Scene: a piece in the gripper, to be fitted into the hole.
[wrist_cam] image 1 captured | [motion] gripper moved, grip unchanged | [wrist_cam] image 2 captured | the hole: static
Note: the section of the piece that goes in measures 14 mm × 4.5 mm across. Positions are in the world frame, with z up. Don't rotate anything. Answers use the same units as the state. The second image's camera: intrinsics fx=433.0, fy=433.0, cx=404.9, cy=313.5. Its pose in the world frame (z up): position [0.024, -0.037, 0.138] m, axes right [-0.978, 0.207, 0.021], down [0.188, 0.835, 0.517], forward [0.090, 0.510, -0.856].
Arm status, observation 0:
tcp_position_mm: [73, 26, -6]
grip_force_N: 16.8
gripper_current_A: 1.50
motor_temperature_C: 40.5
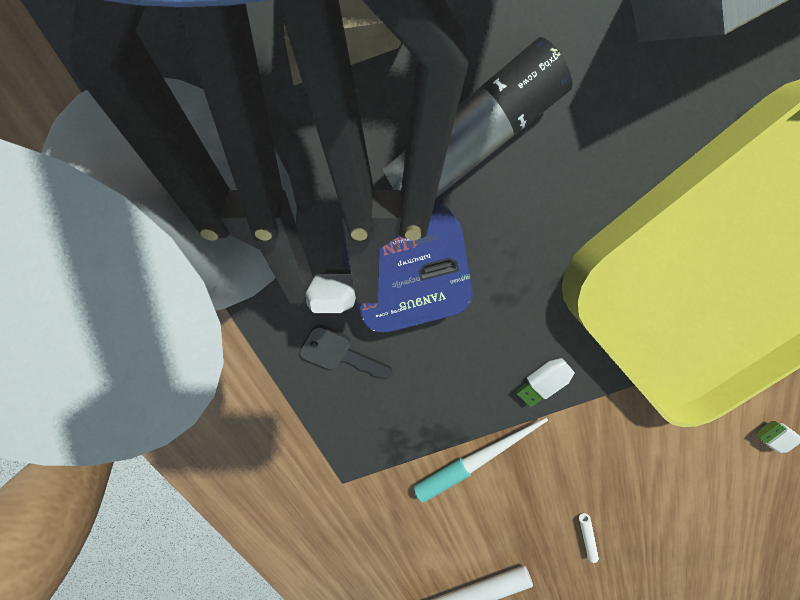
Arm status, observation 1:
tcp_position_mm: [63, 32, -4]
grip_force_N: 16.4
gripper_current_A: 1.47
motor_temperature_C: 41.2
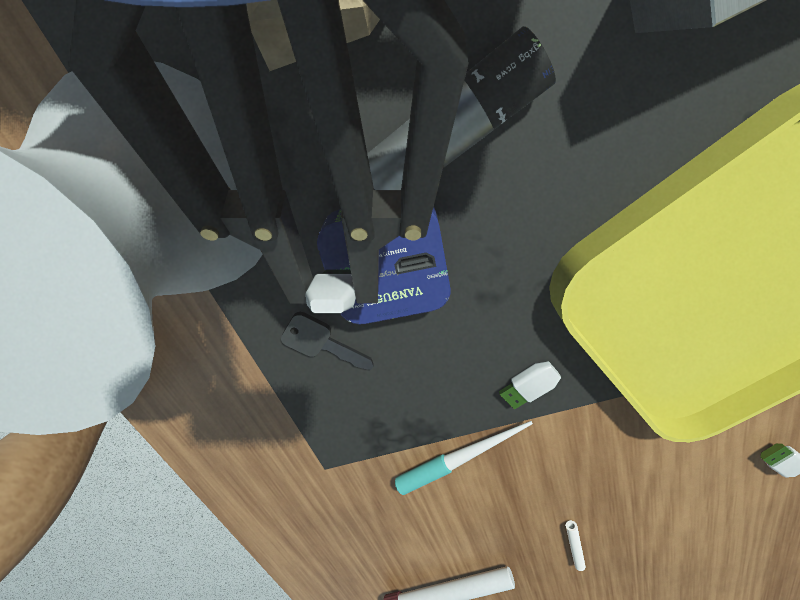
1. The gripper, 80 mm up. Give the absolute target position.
[63, 32, 76]
